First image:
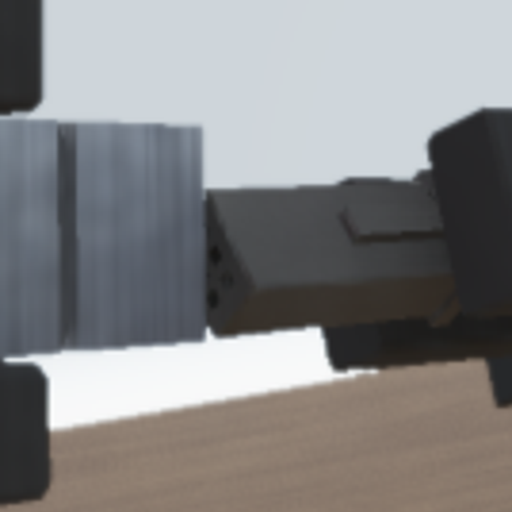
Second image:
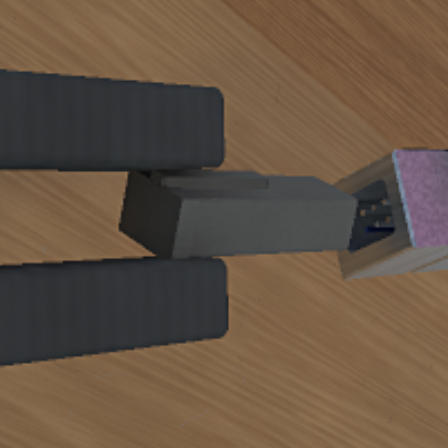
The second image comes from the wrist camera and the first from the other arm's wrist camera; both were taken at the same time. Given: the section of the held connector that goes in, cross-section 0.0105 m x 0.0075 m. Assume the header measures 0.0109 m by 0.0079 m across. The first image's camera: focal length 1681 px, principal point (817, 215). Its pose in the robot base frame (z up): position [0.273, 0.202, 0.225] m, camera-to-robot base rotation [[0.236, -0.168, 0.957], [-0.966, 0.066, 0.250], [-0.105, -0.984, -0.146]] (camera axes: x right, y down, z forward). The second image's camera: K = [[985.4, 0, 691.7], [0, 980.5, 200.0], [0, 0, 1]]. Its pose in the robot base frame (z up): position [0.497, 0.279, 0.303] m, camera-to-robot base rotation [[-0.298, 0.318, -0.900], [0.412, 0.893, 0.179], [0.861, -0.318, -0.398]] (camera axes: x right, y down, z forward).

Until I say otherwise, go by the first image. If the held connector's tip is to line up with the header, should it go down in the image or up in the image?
up
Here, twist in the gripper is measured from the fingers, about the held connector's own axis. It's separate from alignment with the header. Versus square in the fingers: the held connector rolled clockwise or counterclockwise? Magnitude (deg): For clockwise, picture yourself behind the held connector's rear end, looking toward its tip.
20° clockwise
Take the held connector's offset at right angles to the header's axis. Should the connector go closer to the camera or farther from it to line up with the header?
Farther
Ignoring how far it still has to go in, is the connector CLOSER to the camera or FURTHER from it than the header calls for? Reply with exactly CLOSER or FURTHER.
CLOSER
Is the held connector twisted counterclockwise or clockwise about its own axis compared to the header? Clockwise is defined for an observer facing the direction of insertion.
clockwise
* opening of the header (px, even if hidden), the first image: (157, 235)
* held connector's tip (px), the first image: (208, 264)
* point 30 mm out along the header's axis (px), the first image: (443, 230)
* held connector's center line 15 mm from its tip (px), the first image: (357, 253)
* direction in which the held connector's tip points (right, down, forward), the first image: [-0.59, 0.04, -0.80]
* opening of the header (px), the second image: (366, 216)
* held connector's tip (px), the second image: (330, 212)
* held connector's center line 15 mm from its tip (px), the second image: (227, 213)
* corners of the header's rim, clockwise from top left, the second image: (337, 201), (384, 177), (396, 232), (348, 254)
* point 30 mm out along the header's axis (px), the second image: (141, 225)
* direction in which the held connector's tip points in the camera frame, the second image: [0.55, 0.00, 0.84]
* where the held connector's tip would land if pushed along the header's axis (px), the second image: (353, 211)
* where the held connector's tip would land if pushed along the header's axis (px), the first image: (168, 266)
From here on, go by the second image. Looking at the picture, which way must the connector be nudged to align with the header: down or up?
Down
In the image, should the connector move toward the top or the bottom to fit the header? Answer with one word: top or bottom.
bottom
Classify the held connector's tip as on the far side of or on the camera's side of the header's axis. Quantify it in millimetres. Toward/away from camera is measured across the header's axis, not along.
3 mm to the far side
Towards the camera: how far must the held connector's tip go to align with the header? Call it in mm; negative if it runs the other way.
3
